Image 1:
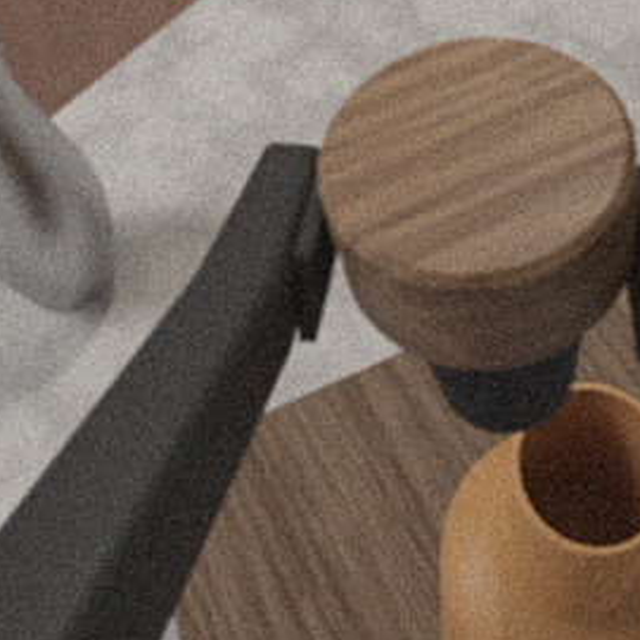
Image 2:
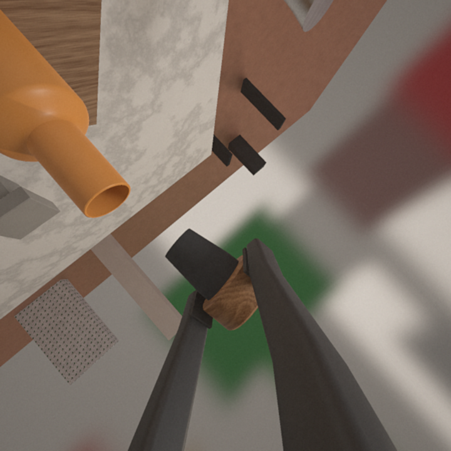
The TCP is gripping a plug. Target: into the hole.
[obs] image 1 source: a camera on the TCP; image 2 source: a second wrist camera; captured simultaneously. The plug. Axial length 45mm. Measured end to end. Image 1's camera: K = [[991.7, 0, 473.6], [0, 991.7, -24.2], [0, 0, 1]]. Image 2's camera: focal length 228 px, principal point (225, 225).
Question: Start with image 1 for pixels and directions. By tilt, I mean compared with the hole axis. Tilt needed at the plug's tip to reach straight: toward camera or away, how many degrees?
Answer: Away, 4°
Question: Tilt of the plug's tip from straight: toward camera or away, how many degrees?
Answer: Toward, 4°
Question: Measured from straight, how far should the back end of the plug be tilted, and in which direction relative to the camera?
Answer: 4°, toward the camera
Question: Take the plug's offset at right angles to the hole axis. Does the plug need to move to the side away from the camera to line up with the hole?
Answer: Yes
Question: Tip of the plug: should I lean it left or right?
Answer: Left.
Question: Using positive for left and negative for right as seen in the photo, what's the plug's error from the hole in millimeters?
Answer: +15 mm
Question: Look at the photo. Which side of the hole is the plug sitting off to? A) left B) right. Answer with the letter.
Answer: A
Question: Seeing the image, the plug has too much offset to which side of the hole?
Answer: The left
